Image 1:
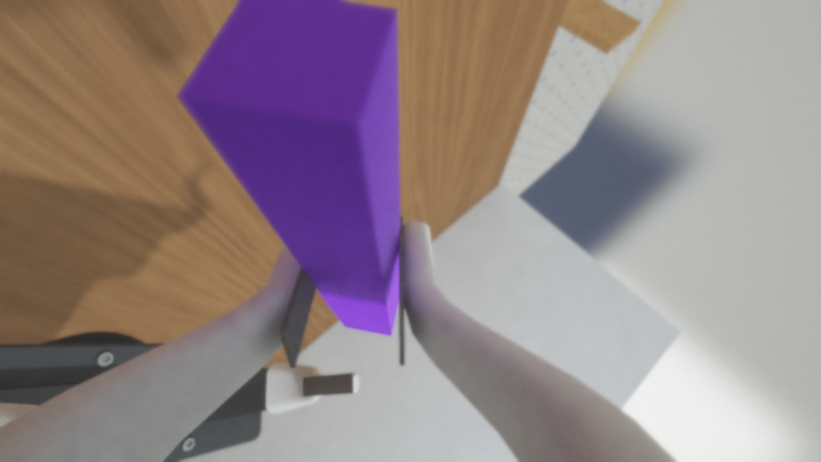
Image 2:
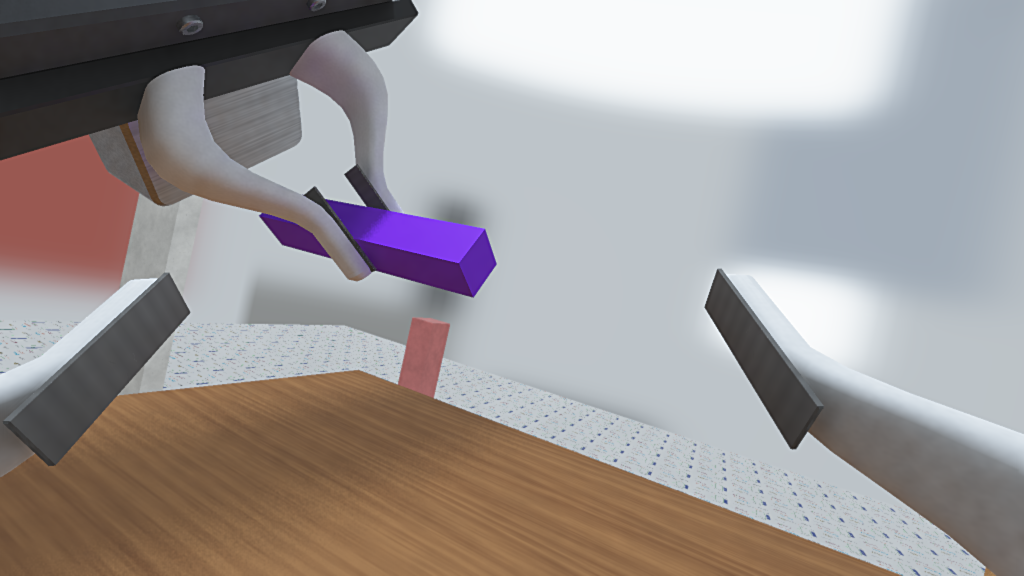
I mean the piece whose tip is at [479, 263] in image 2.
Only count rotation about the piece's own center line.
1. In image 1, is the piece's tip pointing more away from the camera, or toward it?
away
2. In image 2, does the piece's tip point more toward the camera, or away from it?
toward
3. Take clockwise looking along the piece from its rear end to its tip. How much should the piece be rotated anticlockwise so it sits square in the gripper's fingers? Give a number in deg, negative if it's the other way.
11.8
